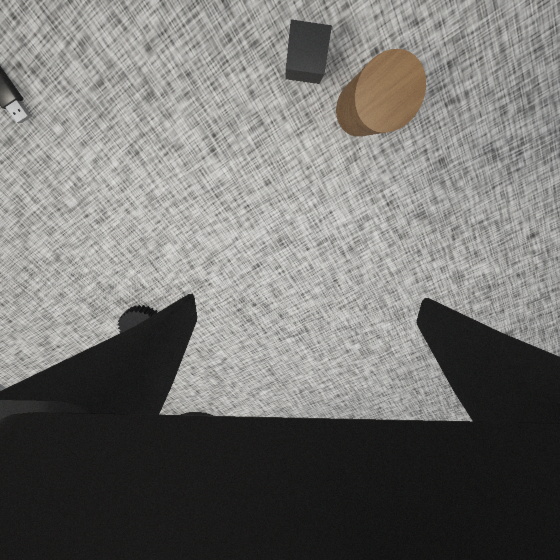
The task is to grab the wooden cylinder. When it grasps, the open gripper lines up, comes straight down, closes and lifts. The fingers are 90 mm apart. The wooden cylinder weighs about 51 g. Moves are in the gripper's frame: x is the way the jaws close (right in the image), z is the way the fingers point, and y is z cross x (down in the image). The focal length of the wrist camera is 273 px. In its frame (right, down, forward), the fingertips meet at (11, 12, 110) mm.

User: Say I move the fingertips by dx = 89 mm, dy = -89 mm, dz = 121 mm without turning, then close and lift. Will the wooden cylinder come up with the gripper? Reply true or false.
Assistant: false
